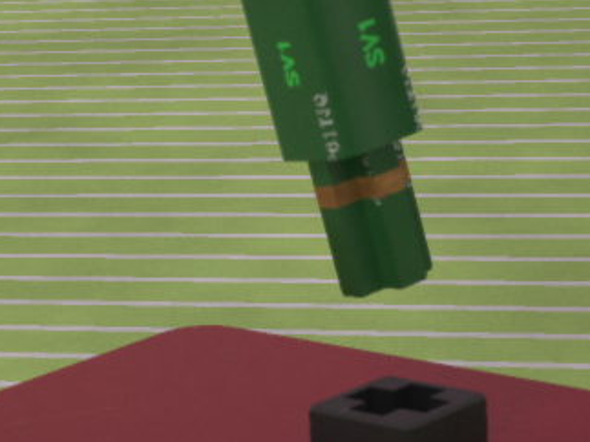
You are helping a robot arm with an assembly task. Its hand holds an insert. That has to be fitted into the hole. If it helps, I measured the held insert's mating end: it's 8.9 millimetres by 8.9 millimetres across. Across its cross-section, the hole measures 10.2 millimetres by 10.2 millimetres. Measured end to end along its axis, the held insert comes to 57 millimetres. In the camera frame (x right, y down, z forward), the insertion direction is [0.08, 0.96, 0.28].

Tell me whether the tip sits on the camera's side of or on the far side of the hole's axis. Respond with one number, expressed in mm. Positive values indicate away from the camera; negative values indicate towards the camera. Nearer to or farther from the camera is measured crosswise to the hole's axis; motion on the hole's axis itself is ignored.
-0.3
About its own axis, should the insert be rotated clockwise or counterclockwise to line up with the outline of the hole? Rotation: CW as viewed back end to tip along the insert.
Counterclockwise
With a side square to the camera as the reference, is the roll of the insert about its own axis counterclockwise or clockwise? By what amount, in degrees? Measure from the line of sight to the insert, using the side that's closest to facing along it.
34 deg counterclockwise
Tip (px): [388, 283]
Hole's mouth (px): [397, 399]
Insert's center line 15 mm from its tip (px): [350, 136]
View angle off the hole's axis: 73 deg
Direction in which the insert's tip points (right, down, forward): [0.27, 0.94, 0.20]
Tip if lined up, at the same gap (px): [392, 282]
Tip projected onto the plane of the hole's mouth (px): [393, 400]
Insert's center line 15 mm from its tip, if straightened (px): [381, 132]
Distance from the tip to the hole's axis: 0.5 mm
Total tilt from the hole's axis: 12 deg
